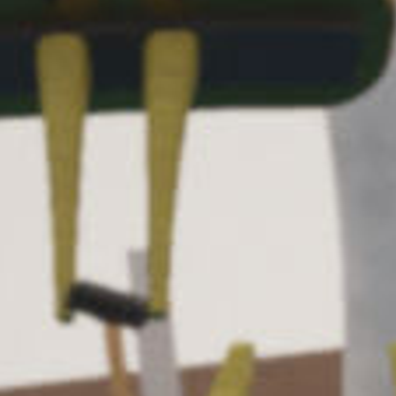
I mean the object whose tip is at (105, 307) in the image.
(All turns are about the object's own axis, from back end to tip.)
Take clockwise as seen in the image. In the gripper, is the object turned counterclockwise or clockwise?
clockwise
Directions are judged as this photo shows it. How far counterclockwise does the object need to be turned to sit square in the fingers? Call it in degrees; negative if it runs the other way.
20
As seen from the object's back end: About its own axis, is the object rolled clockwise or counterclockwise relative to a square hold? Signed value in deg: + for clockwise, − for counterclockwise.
-20
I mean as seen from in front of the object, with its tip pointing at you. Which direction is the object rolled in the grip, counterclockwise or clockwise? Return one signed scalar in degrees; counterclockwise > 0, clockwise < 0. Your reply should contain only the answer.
-20
